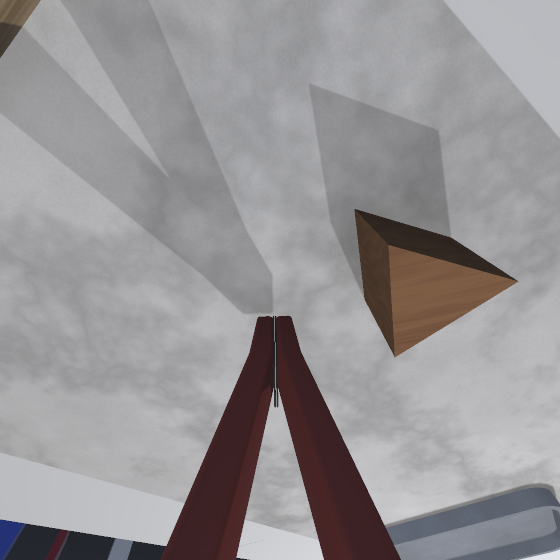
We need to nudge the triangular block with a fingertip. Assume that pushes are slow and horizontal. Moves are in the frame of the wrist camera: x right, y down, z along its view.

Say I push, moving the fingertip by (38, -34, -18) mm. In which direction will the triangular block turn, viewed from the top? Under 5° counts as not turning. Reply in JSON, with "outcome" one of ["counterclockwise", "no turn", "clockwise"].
{"outcome": "clockwise"}
